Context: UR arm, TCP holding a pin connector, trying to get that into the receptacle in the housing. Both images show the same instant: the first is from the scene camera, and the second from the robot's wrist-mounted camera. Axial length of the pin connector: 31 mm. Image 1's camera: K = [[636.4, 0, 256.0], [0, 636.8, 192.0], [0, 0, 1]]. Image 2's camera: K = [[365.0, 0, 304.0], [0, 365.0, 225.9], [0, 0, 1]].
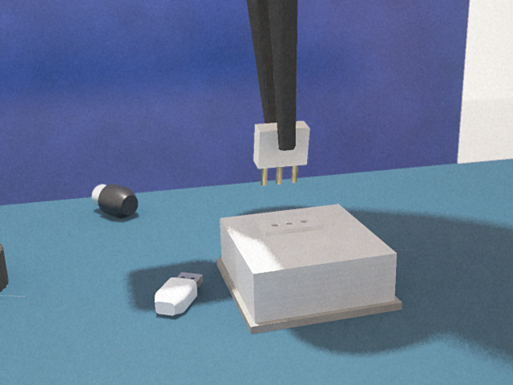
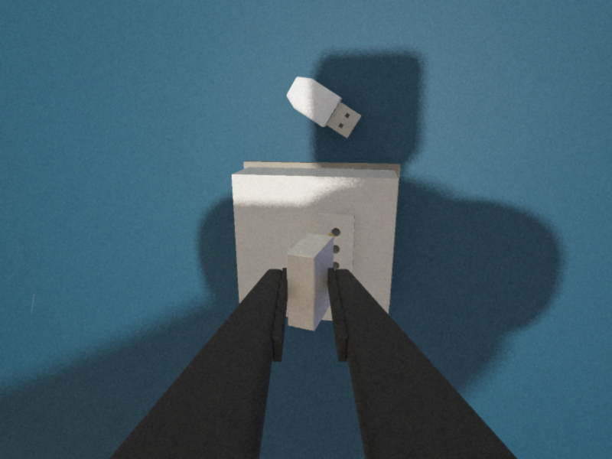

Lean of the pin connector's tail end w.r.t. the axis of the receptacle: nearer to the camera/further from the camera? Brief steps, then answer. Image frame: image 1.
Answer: If it were straight, the pin connector would be seen about 72° from end-on
It's seen about 62° from end-on
Its tail end leans 72 - 62 = 10° nearer to the camera, so its leading end points further from the camera
=> nearer
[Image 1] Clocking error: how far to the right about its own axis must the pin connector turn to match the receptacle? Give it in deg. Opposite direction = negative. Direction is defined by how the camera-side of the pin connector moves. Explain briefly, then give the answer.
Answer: Across its leading end, its midline runs from (260, 184) to (296, 181)
Matched to the receptacle, that would run from (260, 184) to (296, 181)
So it's rolled about 0°
=> 0
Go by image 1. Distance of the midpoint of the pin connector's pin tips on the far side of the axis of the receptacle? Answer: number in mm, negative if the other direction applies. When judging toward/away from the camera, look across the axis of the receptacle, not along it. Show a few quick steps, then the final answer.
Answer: Image 1: leading end at (278, 182), receptacle at (289, 222)
Image 2: leading end at (330, 256), receptacle at (335, 249)
Let g be the gap along the axis, d the offset away from image 1's camera, and s the offset to the right in image 1
s ≈ -5.3 mm
In image 1 it looks 20.4 mm out along the axis: 0.93 g + 0.36 d = 20.4
In image 2 it looks -1.3 mm across the axis (right is positive): 0.99 d - 0.1 s = -1.3
Solving: g = 22.7 mm, d = -1.8 mm
=> -1.8
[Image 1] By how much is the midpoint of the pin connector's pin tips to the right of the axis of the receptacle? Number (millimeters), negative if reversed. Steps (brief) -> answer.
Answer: Leading end at (278, 182), receptacle at (289, 222)
Gap along the axis ≈ 22.6 mm
Pushed straight in, it lands at (279, 224)
Its miss has a component of 10.1 px to the left
Scale that way ≈ 1.92 px/mm
Offset = 10.1 / 1.92 = 5.3 mm
=> -5.3
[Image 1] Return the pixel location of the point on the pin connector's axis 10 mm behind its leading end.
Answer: (279, 165)
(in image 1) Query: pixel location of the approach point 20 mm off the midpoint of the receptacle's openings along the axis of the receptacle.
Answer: (289, 186)
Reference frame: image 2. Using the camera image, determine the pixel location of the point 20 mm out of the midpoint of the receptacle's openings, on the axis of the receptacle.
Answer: (331, 267)
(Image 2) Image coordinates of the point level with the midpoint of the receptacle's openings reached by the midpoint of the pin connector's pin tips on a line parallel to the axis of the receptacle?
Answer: (335, 237)
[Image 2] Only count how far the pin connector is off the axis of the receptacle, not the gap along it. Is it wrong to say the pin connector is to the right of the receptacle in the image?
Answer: Yes
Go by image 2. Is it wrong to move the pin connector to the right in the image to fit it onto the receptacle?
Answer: No
